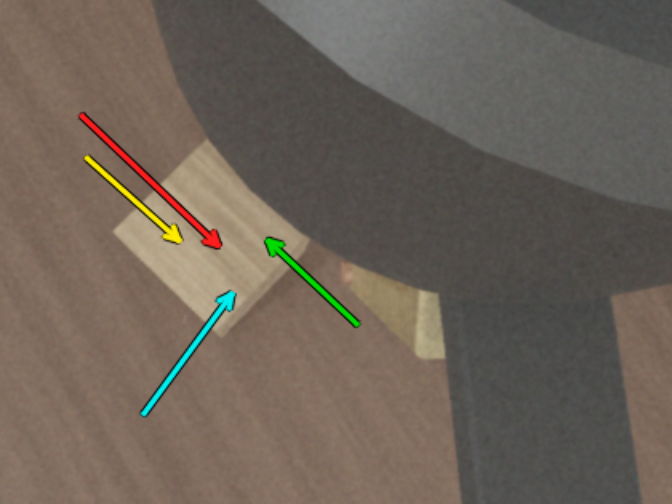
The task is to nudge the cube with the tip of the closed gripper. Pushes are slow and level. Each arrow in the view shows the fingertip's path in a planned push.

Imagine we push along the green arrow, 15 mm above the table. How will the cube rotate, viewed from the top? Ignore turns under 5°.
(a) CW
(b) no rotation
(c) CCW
c
